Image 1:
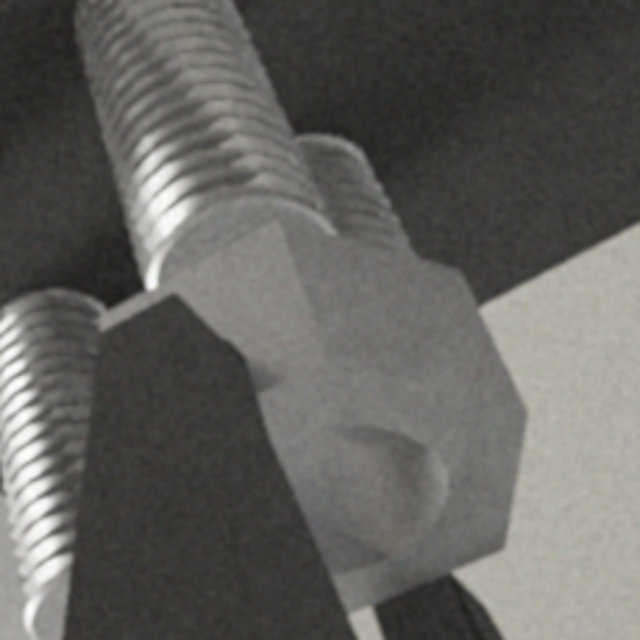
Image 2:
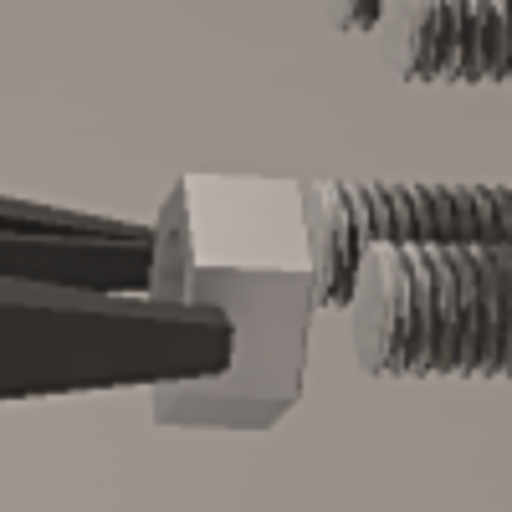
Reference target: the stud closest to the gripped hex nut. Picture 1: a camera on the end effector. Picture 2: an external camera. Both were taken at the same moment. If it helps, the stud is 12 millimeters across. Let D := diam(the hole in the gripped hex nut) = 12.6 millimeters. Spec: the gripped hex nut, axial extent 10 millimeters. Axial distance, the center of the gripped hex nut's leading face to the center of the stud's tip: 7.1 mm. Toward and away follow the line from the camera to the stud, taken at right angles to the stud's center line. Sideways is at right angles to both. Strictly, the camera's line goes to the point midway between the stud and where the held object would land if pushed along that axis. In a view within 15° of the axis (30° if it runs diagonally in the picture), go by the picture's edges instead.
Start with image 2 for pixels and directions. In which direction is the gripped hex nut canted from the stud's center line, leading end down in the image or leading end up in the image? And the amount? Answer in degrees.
down, 2°
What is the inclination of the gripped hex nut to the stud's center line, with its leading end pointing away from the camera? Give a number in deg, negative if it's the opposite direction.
-1
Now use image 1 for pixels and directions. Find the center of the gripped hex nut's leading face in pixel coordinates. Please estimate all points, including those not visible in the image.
[275, 359]
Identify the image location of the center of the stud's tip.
[245, 275]
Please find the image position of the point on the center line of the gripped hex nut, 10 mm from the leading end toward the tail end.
[321, 502]
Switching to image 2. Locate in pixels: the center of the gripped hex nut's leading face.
[286, 307]
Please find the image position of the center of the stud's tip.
[368, 309]
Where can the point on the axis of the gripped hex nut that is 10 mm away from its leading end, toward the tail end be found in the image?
[171, 300]
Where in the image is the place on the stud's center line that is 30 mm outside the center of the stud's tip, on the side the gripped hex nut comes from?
[22, 303]
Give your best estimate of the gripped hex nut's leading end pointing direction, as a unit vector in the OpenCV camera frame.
[1.00, 0.05, 0.08]
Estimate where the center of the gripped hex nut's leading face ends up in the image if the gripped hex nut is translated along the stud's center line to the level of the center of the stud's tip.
[368, 308]
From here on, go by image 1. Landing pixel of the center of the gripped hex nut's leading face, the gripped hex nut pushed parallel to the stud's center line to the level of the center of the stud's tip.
[244, 275]
